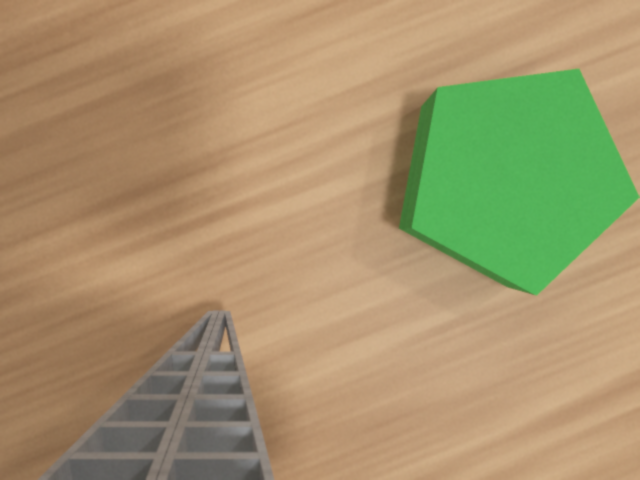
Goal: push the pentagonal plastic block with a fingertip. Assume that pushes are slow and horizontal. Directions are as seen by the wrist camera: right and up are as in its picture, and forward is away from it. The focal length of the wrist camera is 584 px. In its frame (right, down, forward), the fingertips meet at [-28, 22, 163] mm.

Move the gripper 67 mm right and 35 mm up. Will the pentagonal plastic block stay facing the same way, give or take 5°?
Yes

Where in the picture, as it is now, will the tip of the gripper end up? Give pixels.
[457, 193]
